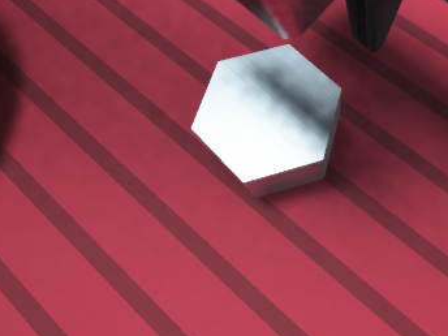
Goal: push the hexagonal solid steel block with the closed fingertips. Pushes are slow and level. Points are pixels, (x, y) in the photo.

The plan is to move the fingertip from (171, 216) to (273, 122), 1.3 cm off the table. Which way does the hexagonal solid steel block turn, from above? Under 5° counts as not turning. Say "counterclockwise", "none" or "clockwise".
none
